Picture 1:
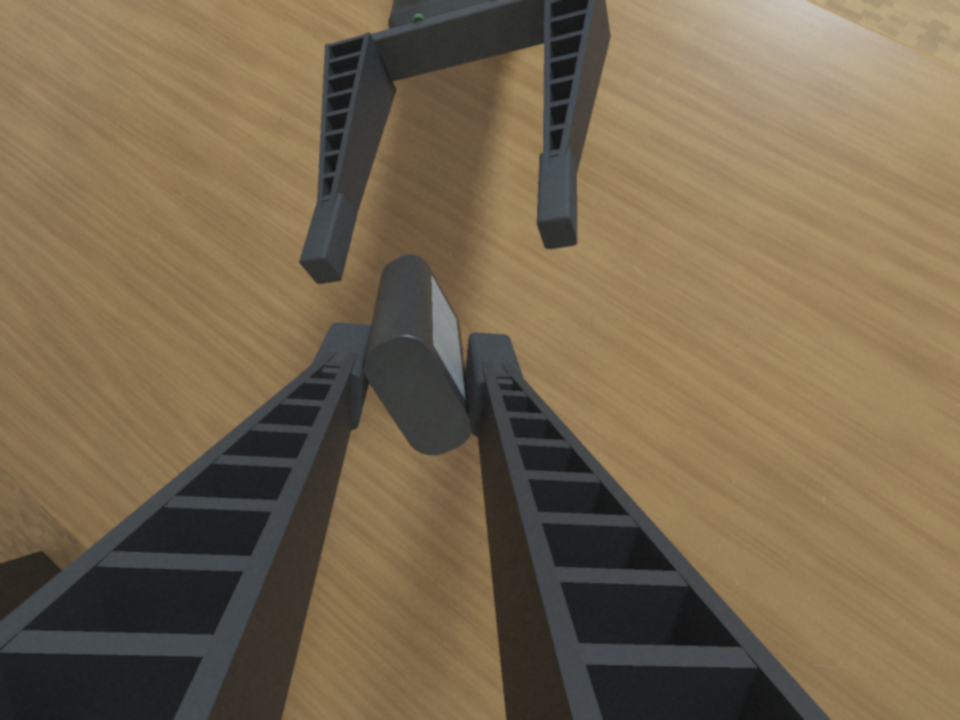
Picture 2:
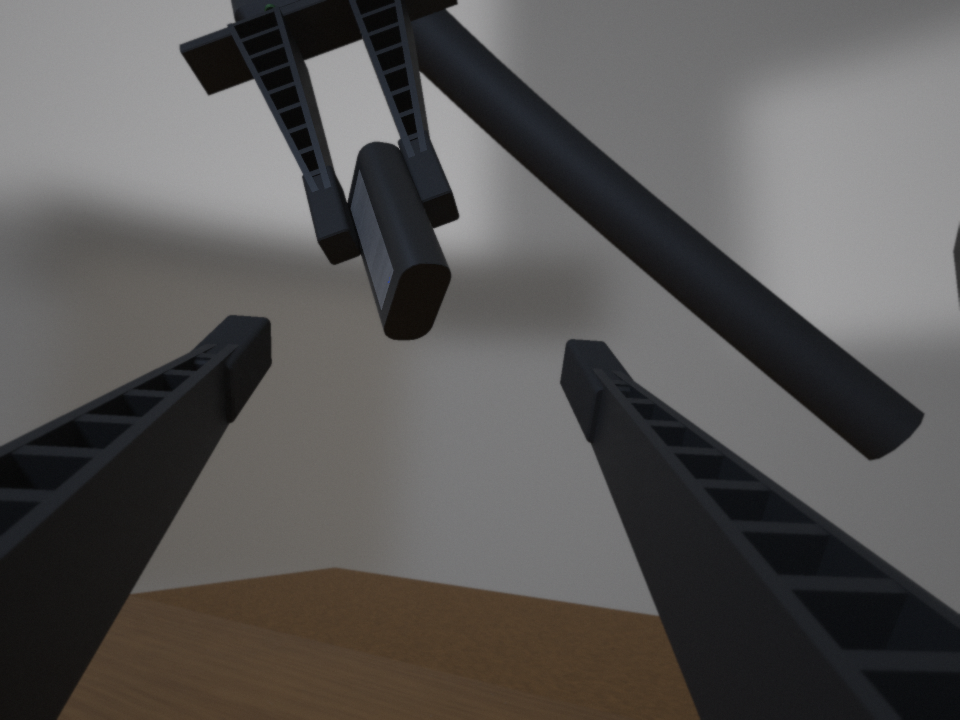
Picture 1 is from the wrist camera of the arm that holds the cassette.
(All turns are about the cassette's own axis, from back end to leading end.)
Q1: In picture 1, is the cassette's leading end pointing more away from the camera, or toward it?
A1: Away
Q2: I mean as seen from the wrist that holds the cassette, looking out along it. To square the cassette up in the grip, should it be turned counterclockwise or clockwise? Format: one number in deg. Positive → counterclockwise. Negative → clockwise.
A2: -32
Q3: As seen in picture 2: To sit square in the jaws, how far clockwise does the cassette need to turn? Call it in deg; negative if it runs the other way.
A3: -32
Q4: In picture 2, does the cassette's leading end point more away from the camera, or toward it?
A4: Toward
